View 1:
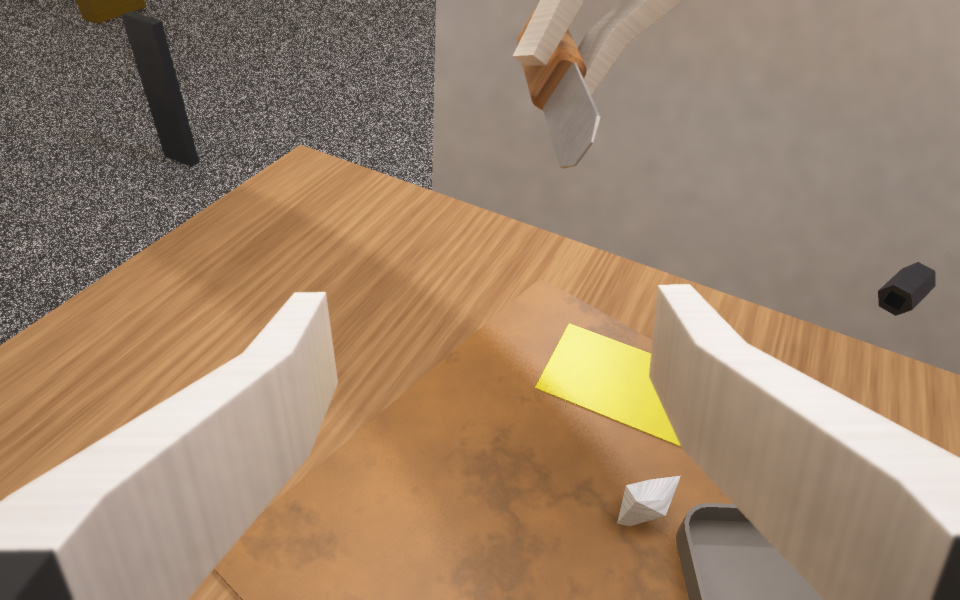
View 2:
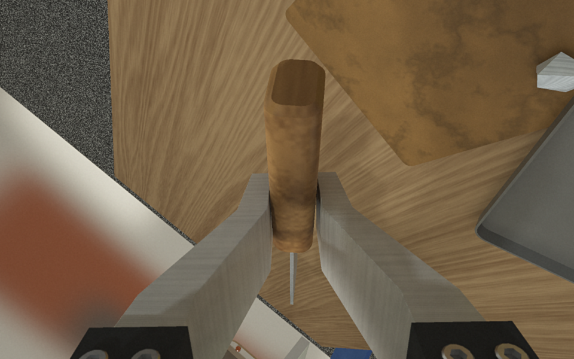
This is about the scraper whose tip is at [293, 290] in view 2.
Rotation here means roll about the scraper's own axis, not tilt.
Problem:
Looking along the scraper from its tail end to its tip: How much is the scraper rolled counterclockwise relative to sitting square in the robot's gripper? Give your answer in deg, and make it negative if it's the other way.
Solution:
-7
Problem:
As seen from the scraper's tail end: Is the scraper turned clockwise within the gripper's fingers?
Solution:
Yes
